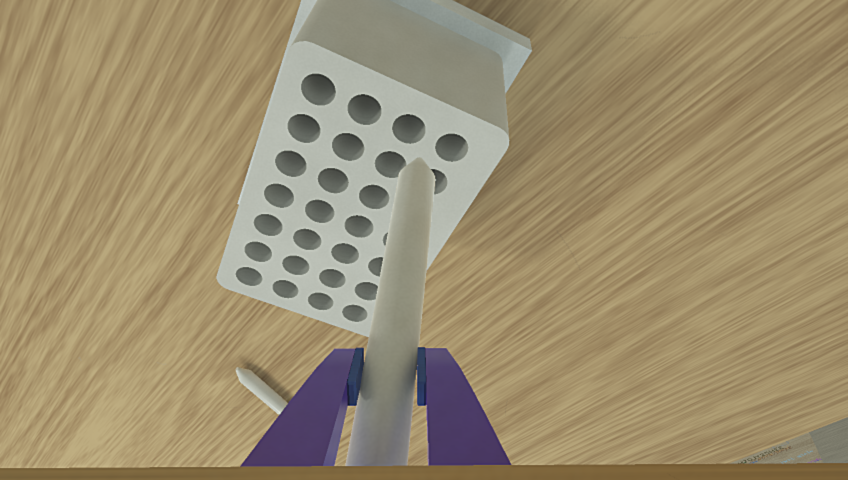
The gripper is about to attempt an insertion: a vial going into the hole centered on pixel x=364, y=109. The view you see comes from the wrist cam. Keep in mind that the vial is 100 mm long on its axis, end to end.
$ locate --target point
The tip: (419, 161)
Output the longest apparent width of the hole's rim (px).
35
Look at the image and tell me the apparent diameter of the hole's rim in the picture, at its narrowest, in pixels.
30
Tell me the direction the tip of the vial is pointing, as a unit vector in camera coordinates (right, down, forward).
[0.07, -0.65, 0.76]
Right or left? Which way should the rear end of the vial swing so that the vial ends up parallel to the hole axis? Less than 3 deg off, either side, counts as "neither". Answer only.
neither
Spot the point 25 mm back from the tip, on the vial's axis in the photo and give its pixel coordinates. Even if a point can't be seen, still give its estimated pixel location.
(411, 216)
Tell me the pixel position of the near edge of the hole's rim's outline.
(367, 94)
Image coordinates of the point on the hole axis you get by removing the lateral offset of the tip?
(350, 159)
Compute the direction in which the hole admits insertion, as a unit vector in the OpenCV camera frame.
[0.07, -0.66, 0.75]
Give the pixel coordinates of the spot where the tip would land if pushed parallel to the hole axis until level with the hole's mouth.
(425, 110)
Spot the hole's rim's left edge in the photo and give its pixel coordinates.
(347, 106)
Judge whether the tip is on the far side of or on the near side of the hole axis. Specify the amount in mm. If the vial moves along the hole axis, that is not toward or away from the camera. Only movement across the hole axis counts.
4.6 mm to the near side
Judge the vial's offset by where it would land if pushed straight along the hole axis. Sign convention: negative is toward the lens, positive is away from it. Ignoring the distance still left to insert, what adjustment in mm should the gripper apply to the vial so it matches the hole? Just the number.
4.6
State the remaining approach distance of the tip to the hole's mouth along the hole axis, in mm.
28.5 mm
